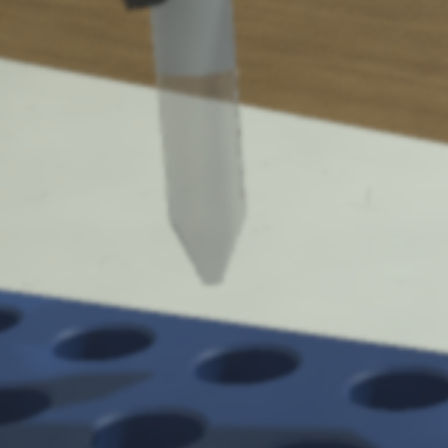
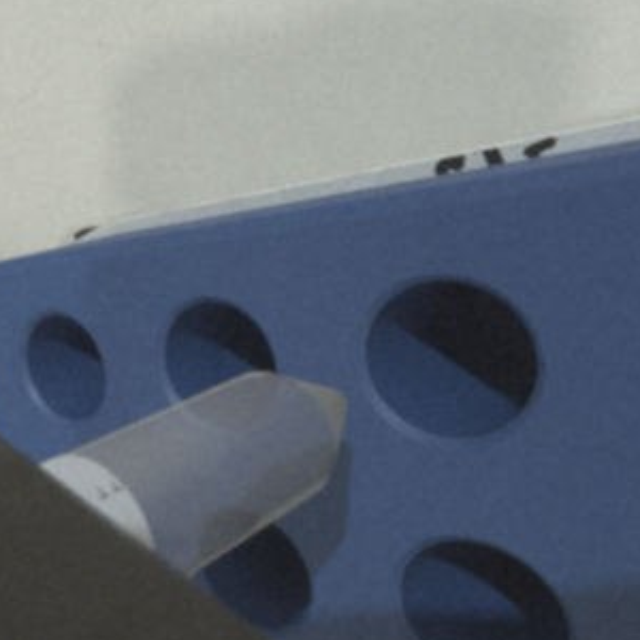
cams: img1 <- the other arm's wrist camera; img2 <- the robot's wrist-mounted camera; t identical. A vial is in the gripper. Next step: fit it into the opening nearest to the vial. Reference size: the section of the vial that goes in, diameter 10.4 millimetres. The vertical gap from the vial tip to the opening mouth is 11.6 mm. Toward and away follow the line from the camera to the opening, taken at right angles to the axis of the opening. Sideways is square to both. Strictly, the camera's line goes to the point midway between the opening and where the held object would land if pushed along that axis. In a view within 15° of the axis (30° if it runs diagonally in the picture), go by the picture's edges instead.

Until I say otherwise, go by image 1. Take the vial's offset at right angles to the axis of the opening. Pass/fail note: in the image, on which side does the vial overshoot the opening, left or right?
Left
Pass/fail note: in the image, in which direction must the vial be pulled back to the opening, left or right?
Right
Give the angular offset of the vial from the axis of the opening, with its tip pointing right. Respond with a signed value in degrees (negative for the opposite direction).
0
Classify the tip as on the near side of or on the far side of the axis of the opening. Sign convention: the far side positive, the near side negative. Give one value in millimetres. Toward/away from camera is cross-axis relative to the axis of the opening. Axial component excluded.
2
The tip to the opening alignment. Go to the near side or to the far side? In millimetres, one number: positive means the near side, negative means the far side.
2
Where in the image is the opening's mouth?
(245, 363)
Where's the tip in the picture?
(212, 282)
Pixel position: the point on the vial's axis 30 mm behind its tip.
(195, 66)
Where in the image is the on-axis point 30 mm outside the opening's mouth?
(229, 153)
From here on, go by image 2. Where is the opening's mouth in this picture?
(441, 362)
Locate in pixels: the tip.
(332, 403)
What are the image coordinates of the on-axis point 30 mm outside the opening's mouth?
(246, 472)
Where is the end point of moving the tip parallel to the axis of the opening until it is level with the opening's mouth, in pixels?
(397, 369)
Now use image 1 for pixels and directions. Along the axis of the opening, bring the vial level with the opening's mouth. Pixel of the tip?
(219, 360)
